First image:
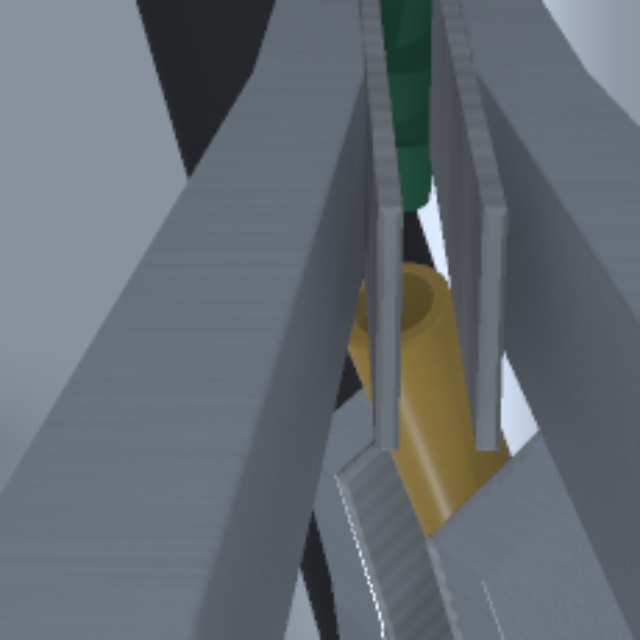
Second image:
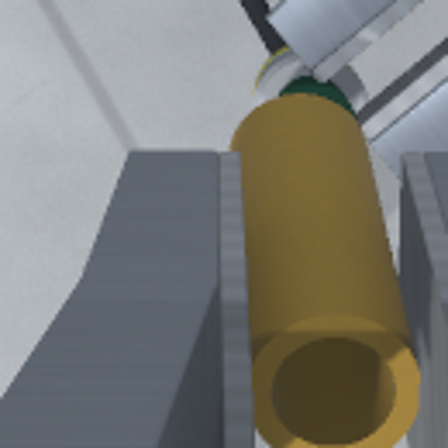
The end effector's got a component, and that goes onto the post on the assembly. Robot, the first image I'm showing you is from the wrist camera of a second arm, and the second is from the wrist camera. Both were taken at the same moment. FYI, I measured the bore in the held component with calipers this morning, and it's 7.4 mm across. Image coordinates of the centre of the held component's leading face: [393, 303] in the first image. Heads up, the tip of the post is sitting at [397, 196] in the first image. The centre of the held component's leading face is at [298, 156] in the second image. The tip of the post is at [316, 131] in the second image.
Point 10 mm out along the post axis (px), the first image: [395, 300]
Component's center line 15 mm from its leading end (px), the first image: [439, 422]
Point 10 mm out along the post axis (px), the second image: [318, 139]
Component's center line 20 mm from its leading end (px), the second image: [317, 288]
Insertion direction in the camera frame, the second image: [0.05, 0.04, 1.00]
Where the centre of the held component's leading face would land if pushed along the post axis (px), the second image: [296, 145]
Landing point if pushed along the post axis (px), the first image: [395, 185]

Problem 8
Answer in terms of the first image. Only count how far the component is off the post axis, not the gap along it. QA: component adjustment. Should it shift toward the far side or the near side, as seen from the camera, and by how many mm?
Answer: Near side, 2 mm

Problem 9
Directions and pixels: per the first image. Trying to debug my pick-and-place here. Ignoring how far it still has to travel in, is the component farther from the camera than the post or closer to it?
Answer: Farther

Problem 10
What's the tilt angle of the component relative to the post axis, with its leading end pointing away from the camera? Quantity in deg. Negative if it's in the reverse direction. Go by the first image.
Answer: -12.1

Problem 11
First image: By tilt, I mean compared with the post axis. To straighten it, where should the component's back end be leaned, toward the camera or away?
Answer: It should be leaned toward the camera.

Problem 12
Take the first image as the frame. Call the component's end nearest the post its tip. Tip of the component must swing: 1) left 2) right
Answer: 2

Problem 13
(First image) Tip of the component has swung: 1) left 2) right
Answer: 1
